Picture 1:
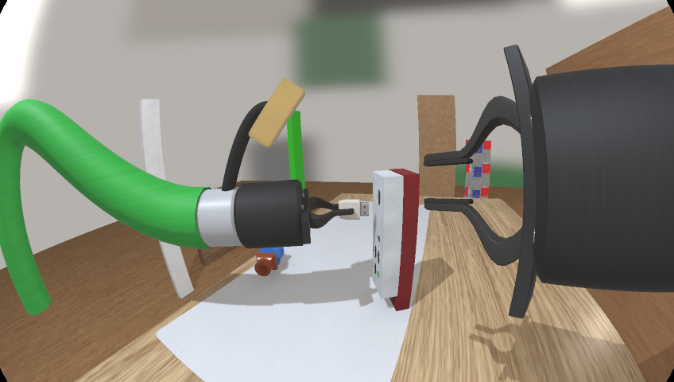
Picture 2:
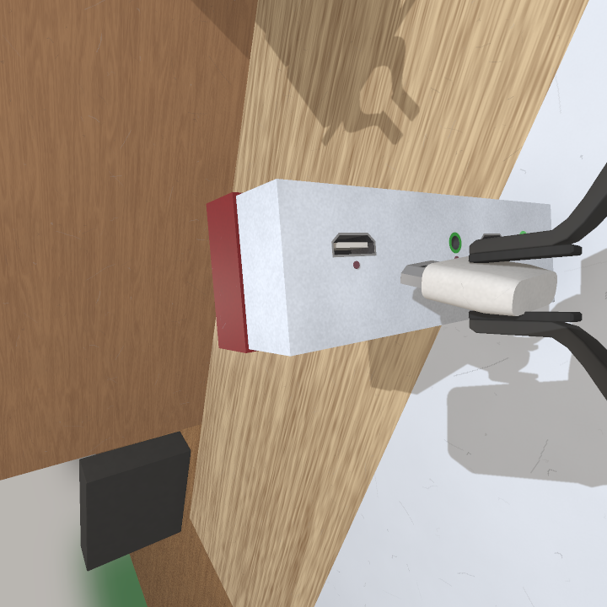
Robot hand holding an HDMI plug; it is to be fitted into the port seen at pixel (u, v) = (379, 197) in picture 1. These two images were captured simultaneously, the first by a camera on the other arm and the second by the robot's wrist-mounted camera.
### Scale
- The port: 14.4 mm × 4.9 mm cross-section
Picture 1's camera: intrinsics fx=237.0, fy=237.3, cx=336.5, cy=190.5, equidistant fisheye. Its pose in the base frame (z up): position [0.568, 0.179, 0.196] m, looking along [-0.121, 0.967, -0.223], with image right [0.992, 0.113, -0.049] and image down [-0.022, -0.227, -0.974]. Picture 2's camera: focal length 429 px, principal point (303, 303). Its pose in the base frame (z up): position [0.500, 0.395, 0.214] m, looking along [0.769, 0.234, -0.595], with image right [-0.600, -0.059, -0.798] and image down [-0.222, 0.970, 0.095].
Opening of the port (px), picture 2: (354, 244)
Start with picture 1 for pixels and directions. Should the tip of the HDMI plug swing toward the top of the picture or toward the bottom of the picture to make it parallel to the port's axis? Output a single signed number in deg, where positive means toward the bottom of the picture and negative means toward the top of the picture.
-5
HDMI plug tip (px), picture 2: (418, 270)
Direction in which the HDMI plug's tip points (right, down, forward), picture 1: [0.99, -0.01, -0.10]
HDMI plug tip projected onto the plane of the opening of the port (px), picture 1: (377, 208)
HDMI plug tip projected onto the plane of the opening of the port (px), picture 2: (392, 272)
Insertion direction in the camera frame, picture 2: [-0.60, 0.00, 0.80]
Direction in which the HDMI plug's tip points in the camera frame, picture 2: [-0.58, -0.21, 0.78]
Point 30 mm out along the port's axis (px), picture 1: (349, 199)
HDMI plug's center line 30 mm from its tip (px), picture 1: (339, 209)
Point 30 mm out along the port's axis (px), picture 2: (457, 228)
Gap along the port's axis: 8.9 mm
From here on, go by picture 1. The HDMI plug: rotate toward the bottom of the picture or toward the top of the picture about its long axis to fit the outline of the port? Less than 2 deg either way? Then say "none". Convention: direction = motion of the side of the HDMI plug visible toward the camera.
Down
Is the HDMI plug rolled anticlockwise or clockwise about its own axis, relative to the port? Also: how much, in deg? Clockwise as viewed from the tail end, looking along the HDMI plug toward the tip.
Anticlockwise, 5 deg
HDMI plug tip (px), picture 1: (368, 209)
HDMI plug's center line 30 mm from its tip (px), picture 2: (533, 292)
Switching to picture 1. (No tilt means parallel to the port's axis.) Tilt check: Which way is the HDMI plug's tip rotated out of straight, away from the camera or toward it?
The tip is rotated 11° toward the camera.
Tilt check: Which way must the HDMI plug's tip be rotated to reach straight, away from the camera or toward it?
The tip must be rotated 11° away from the camera.
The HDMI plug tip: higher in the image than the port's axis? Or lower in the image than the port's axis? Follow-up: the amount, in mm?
Lower, 10.9 mm
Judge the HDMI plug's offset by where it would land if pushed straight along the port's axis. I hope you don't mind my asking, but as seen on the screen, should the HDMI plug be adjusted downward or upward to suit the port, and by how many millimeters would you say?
Upward, 10.9 mm
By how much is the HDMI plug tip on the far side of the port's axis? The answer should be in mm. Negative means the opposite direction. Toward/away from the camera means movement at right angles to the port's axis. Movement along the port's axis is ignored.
11.7
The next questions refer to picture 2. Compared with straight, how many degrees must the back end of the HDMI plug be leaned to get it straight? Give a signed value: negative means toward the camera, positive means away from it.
+2°
